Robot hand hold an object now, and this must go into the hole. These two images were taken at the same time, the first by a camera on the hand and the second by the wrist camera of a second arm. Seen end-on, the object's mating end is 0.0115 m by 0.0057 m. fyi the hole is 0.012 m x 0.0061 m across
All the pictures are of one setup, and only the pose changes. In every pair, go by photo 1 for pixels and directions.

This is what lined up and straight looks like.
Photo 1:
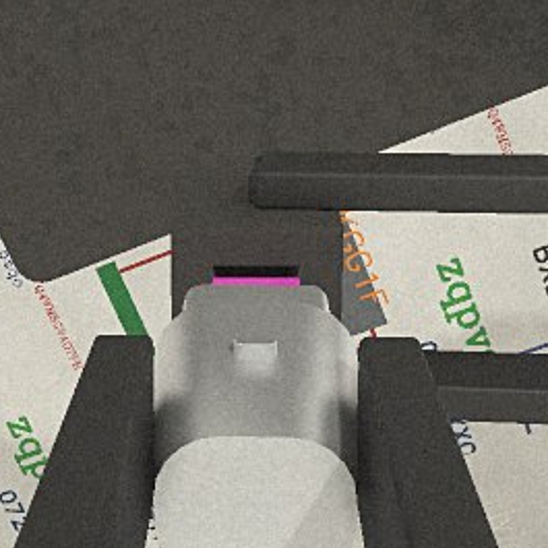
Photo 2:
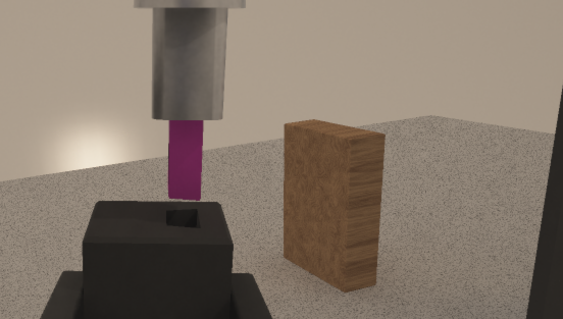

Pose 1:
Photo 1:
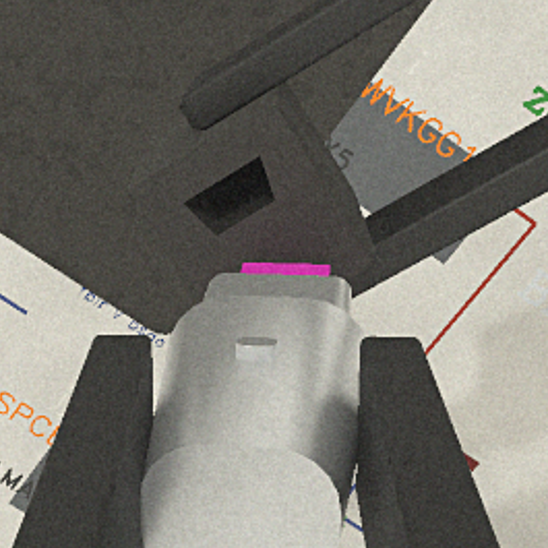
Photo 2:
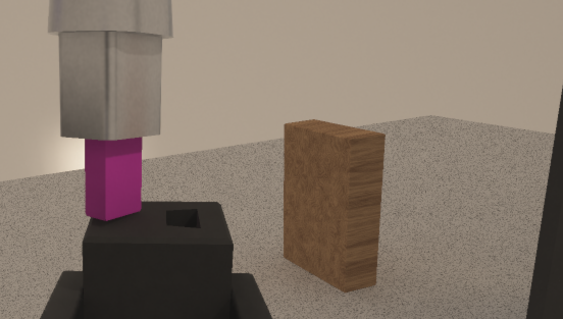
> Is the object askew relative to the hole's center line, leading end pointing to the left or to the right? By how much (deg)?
5 deg right

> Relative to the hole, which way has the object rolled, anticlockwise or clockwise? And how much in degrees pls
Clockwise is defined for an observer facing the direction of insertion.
32 deg clockwise

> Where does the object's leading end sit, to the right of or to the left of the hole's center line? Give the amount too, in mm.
7.3 mm right

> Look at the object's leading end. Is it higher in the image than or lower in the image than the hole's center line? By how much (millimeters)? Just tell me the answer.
11.2 mm lower

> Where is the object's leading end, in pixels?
(286, 282)

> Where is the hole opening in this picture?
(233, 199)

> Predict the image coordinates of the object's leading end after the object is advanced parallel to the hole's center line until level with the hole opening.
(286, 281)
